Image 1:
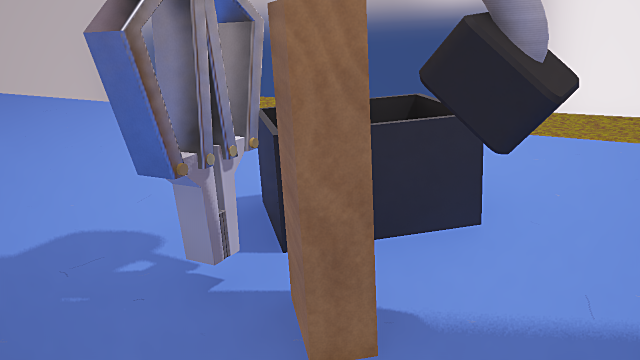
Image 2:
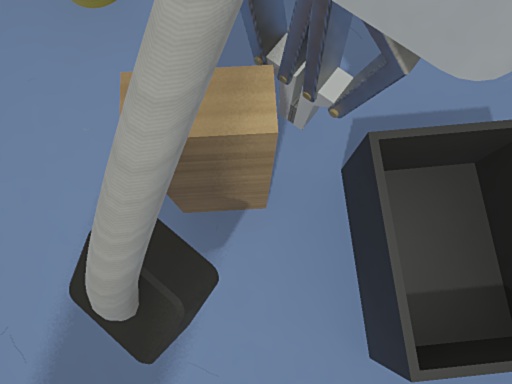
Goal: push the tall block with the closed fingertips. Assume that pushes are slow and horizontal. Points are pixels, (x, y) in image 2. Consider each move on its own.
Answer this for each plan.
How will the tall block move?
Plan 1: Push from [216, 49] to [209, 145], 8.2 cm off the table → It starts to tip over.
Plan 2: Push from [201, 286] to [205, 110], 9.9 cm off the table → It starts to tip over.
